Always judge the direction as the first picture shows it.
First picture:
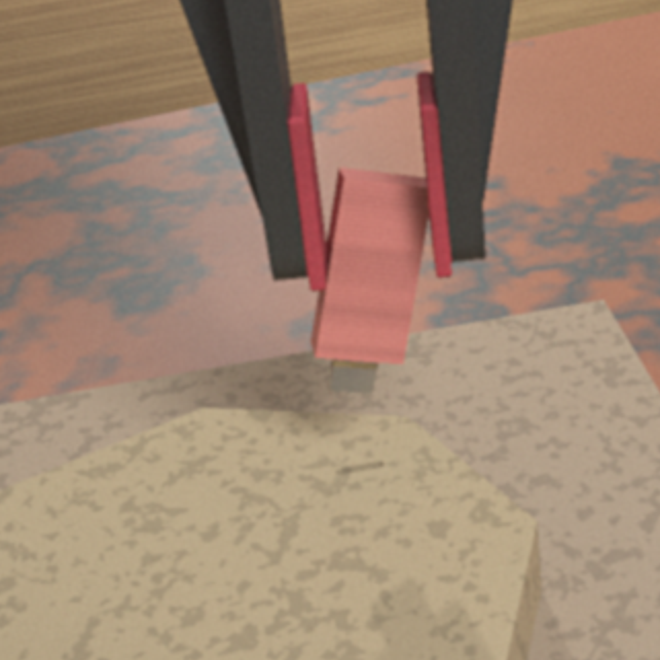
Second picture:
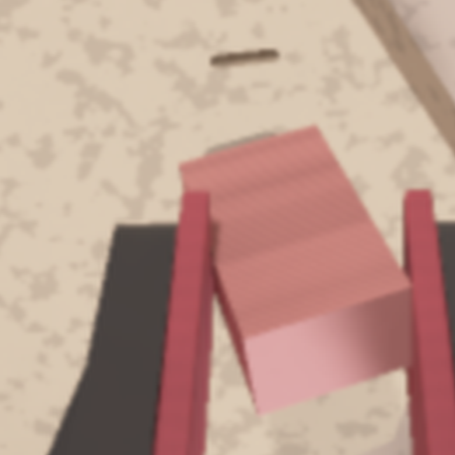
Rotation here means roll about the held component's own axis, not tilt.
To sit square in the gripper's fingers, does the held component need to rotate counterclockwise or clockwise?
Clockwise
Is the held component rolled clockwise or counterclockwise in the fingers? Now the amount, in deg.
Counterclockwise, 9.0°
